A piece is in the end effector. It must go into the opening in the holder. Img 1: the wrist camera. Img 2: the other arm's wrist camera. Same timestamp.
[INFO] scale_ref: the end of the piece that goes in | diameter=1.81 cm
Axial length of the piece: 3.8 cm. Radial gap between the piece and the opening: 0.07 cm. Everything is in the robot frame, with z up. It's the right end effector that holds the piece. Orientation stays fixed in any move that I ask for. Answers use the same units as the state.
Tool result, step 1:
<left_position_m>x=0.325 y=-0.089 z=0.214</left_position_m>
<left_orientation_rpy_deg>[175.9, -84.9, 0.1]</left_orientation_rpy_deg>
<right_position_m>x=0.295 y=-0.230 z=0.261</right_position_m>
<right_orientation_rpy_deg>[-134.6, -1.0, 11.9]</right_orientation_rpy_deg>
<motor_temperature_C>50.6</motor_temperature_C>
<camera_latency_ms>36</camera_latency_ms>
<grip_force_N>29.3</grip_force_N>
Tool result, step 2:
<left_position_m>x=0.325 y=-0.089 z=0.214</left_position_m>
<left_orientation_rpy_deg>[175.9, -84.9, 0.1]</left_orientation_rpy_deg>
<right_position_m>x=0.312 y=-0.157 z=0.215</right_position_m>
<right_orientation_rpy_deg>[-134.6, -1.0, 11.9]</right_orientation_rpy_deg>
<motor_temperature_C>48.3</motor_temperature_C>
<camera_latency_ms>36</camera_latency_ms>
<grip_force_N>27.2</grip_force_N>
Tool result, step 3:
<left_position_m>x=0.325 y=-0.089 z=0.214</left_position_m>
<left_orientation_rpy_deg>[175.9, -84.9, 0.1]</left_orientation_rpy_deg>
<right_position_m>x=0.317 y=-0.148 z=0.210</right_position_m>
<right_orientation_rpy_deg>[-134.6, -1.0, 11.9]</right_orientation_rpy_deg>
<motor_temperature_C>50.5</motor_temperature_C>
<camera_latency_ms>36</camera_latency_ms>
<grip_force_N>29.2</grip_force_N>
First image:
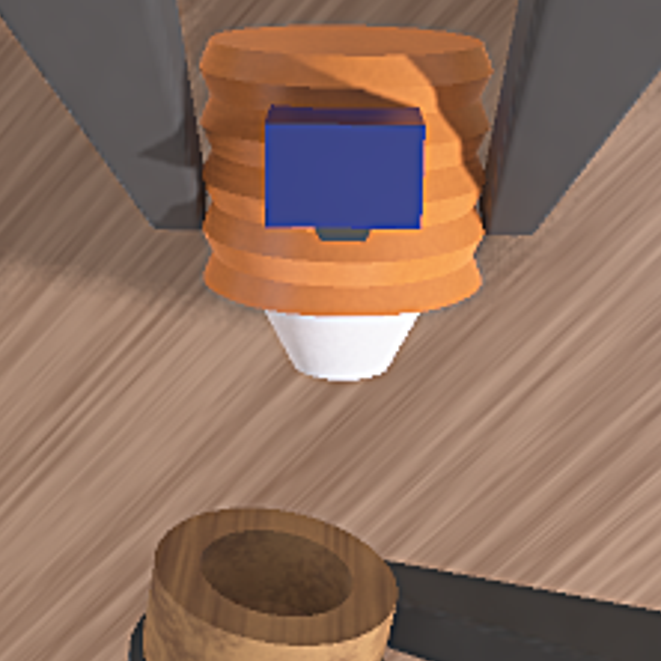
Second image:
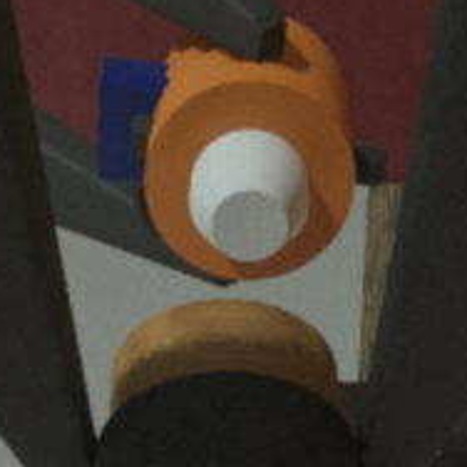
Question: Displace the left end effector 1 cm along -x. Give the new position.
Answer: x=0.315 y=-0.089 z=0.214
